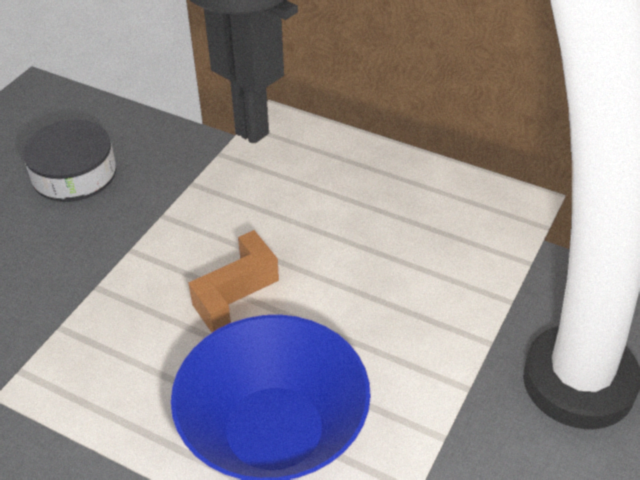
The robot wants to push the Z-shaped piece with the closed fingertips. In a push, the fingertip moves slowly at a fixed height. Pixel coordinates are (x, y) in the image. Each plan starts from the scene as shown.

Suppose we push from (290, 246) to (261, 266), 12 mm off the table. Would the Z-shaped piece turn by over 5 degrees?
No.

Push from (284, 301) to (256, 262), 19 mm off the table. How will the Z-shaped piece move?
It slides, and turns counterclockwise by about 30° (seen from above).

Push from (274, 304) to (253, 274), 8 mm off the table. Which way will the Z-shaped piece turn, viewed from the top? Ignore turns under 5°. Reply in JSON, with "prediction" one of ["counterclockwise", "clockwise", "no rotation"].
{"prediction": "counterclockwise"}

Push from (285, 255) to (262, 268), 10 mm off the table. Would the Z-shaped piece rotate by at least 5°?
No.

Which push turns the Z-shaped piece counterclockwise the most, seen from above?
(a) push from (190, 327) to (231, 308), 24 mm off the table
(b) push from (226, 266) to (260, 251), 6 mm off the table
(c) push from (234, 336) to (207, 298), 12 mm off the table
(a)

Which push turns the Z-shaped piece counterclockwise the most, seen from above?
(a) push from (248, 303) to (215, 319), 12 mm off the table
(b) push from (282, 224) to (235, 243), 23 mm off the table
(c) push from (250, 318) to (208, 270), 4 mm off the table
(b)
